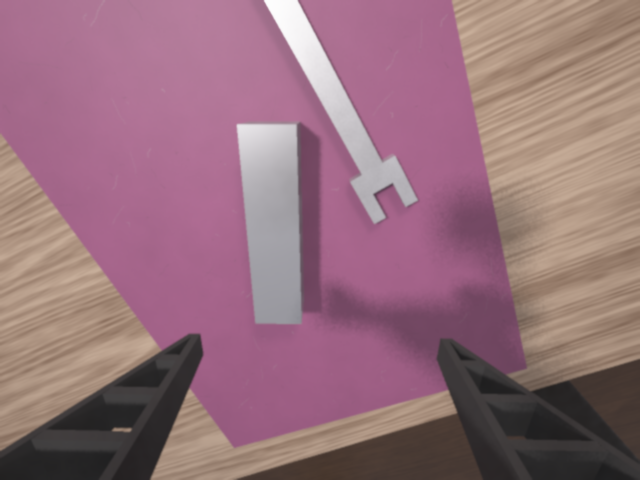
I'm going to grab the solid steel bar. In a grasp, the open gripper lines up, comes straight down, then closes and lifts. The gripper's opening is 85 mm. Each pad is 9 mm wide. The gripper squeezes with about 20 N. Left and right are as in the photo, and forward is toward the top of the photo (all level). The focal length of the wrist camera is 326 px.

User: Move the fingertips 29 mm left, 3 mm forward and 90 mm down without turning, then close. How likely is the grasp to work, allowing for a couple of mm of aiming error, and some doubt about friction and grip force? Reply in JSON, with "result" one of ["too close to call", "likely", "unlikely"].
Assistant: {"result": "too close to call"}

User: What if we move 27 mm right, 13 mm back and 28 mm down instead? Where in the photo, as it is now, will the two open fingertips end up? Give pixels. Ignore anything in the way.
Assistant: (286, 324) and (473, 328)

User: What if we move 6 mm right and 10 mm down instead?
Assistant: (226, 326) and (445, 331)

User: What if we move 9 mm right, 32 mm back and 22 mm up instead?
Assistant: (221, 464) and (473, 469)

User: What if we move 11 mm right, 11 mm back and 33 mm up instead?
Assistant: (207, 454) and (511, 460)

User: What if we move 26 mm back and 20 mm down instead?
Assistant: (225, 361) and (415, 364)

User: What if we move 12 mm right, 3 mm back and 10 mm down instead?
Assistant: (242, 333) and (459, 337)
